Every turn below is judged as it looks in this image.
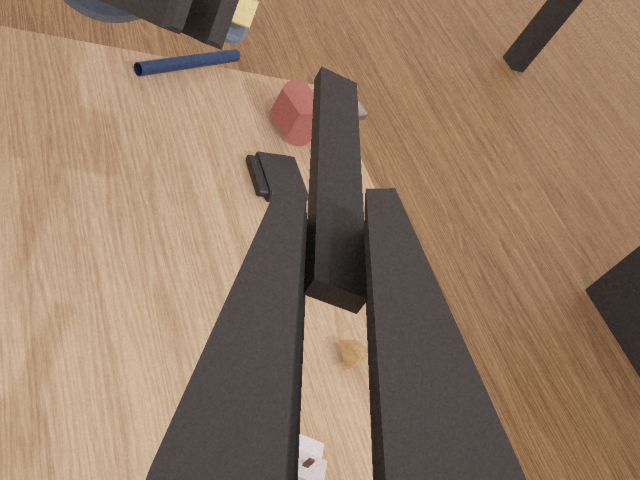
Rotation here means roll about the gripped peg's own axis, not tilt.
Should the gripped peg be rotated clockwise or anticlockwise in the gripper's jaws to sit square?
Anticlockwise
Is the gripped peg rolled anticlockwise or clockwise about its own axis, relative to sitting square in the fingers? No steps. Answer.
Clockwise
